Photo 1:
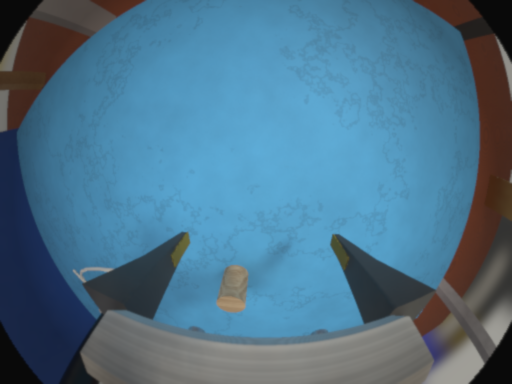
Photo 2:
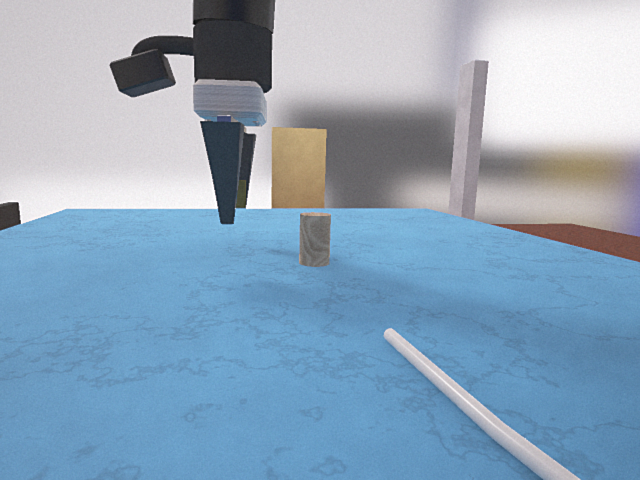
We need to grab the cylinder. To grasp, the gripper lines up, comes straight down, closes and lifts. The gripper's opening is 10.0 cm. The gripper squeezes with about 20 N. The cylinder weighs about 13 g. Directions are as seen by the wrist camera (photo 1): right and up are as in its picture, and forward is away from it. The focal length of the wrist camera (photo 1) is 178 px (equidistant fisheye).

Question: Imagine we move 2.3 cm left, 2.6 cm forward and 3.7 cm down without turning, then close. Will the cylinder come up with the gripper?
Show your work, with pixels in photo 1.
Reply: Open fingertips: (179, 266) and (290, 273)
Their height above the table: 2.4 cm
Way in: clear.
Between the pads: nothing. They close 0.8 cm to the side of it.
Answer: No
